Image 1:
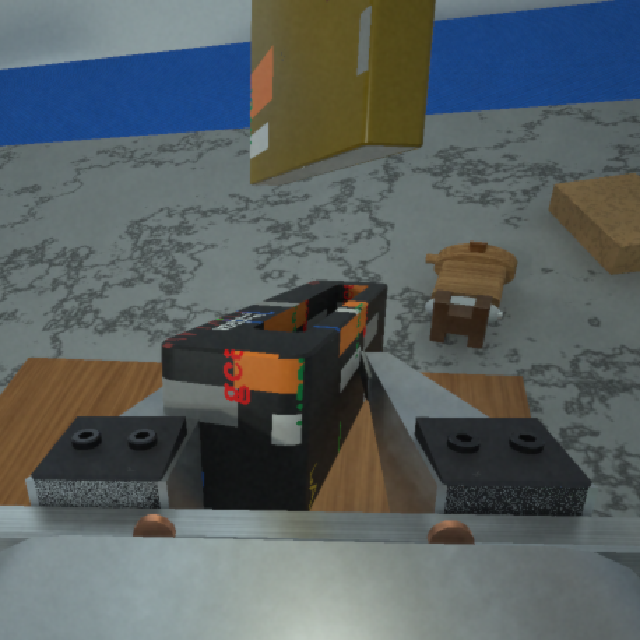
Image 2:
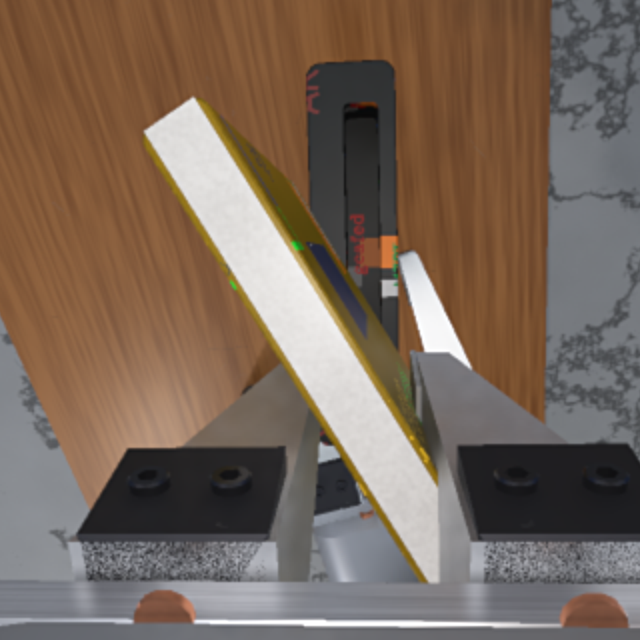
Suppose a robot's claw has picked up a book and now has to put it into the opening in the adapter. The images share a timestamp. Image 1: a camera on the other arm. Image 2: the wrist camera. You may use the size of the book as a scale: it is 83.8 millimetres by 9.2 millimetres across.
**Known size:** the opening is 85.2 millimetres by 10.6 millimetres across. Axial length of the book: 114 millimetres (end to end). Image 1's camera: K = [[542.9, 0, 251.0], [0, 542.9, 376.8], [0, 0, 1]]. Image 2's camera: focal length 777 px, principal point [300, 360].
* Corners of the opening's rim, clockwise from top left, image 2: [342, 103], [378, 101], [383, 387], [348, 388]
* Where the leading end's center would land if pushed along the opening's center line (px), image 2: [361, 316]
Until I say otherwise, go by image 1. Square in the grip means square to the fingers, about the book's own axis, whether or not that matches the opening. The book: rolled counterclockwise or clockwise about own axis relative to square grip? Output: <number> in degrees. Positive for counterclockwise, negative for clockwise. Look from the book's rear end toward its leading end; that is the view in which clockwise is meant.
+30
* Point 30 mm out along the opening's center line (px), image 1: [331, 177]
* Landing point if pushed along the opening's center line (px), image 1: [302, 313]
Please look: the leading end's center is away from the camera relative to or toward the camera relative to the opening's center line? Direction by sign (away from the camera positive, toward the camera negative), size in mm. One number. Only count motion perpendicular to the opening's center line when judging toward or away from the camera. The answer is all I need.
-20
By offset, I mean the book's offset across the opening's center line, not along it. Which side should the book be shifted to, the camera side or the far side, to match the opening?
The far side, 20 mm.
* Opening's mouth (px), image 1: [325, 301]
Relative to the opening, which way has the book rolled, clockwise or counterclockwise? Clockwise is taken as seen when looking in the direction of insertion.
Counterclockwise
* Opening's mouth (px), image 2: [363, 248]
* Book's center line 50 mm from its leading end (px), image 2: [359, 347]
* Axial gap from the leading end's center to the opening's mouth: 30 mm
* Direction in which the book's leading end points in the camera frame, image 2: [0.08, -0.14, 0.99]
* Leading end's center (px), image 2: [361, 325]
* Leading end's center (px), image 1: [307, 172]
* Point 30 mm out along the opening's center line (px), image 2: [362, 247]
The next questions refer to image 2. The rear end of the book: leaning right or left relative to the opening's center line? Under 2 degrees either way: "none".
none
